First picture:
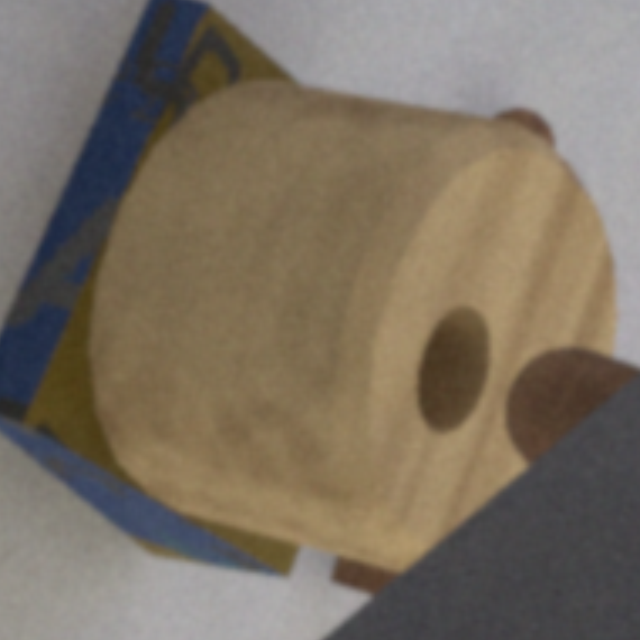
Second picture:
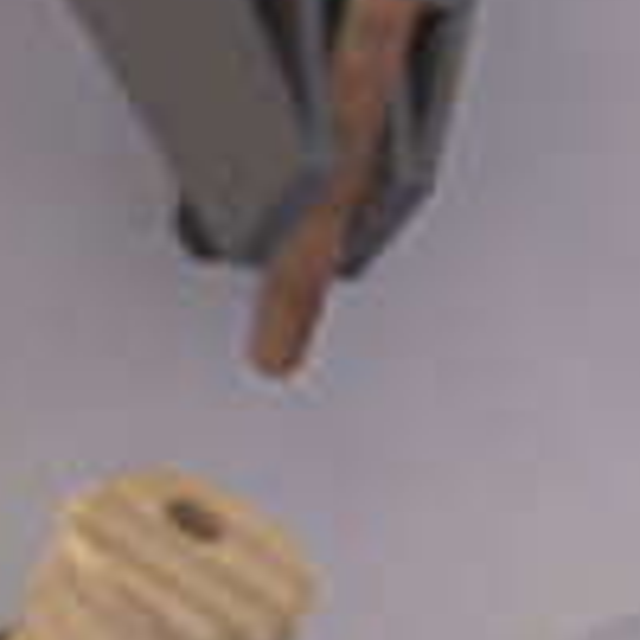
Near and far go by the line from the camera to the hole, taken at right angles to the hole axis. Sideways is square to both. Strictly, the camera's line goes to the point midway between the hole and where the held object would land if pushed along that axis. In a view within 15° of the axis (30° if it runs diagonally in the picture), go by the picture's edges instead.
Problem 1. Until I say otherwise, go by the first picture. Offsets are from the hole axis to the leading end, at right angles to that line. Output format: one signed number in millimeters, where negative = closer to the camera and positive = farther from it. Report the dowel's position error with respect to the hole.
-11.9

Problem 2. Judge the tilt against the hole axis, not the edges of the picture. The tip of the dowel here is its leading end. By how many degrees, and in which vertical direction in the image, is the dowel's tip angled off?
7° up

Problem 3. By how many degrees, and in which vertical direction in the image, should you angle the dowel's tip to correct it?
7° down

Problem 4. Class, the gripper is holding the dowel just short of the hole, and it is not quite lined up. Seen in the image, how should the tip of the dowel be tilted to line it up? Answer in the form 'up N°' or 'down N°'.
down 7°
